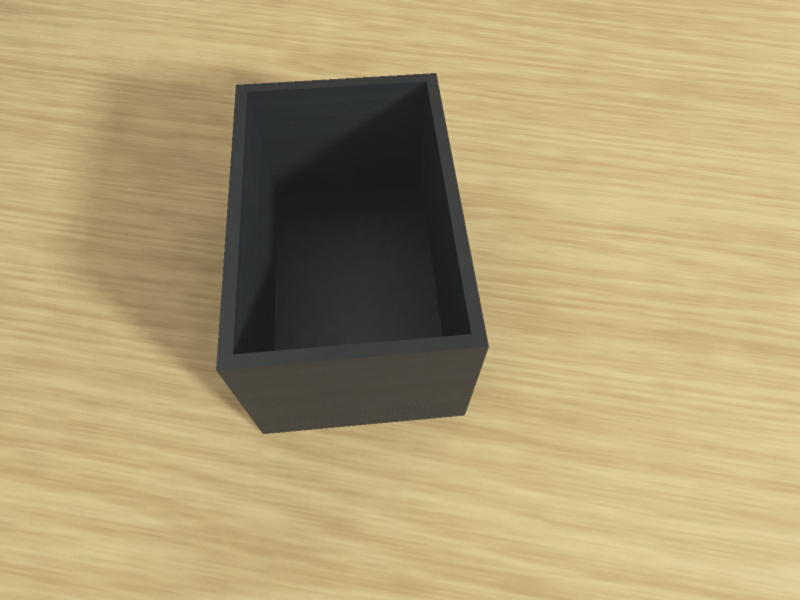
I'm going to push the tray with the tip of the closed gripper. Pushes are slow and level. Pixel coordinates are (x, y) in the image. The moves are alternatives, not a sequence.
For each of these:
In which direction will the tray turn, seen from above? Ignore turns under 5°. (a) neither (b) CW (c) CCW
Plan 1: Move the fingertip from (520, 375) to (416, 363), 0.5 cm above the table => b
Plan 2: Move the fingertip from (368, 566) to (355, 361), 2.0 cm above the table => a
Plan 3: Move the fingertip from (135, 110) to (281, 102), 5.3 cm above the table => b
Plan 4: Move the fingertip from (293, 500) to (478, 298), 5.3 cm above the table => c
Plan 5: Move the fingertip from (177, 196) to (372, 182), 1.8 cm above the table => b
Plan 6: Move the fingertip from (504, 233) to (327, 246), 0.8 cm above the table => c
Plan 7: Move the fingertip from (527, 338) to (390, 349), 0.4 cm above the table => b
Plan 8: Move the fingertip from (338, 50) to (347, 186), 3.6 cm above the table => a
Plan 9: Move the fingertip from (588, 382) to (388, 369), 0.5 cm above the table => b
